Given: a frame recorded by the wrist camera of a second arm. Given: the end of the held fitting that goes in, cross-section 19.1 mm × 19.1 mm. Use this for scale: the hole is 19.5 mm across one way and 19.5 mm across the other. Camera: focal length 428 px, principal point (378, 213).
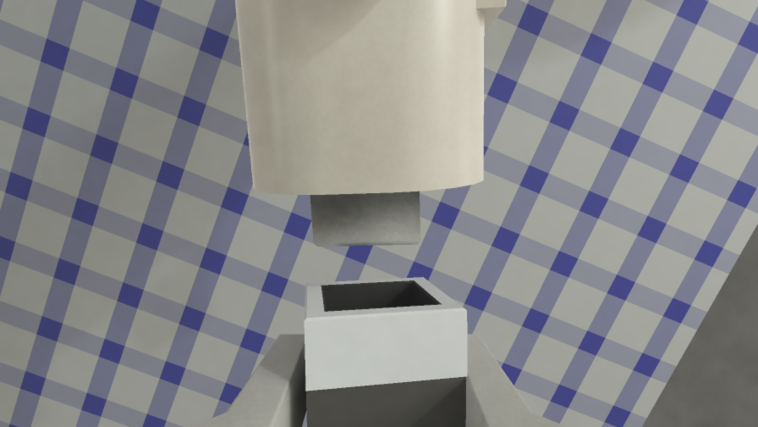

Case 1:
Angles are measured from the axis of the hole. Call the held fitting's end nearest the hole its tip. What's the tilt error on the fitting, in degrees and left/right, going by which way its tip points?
1.5° right
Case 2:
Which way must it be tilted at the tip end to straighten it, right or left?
left
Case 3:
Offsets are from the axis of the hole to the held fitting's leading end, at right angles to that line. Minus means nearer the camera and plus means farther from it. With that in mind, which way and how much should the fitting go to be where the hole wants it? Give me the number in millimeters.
-3.4 mm
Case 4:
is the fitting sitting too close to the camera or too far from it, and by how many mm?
too far from the camera, 3.4 mm
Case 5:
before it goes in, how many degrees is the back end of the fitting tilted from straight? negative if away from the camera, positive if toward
+7.8°
